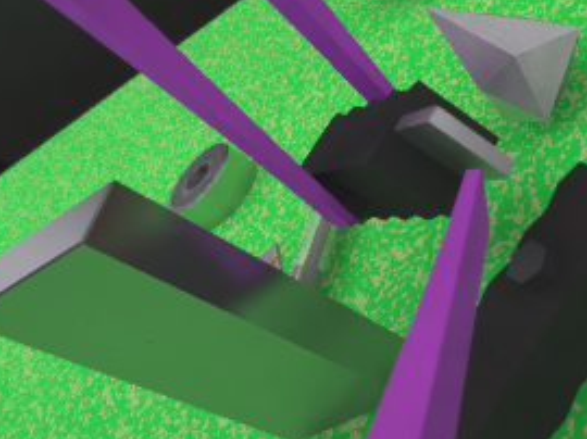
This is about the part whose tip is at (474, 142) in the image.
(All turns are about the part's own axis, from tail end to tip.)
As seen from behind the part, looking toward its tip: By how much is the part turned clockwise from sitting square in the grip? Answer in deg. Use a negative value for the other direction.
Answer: 12.4
